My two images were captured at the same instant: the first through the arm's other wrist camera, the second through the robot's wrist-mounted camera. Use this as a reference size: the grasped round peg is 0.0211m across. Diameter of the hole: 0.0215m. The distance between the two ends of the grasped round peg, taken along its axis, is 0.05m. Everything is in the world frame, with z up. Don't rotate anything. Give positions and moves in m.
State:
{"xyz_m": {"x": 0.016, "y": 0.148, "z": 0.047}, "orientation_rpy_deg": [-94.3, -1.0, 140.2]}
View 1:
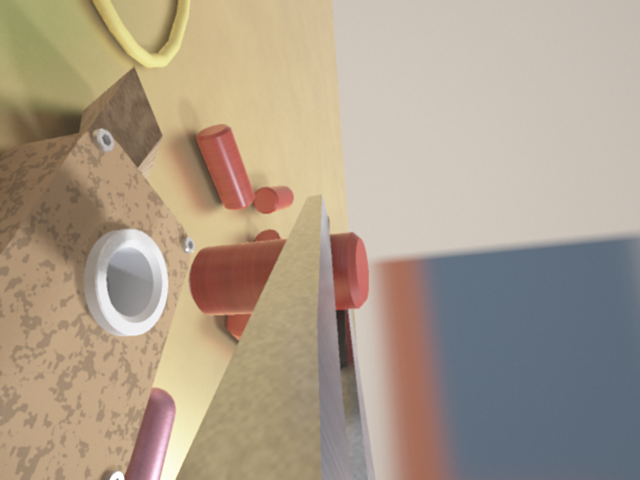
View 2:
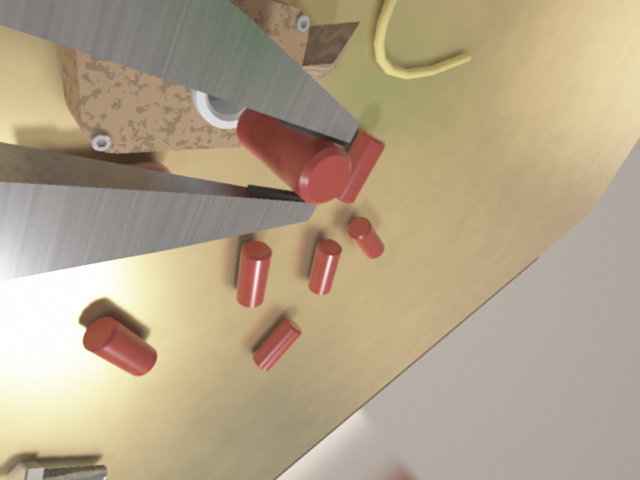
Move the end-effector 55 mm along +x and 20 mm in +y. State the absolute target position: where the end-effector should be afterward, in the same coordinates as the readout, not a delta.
{"x": 0.071, "y": 0.168, "z": 0.047}
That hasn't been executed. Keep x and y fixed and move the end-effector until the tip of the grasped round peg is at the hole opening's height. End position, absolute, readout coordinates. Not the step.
{"x": 0.016, "y": 0.148, "z": 0.027}
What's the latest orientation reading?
[-94.3, -1.0, 140.2]
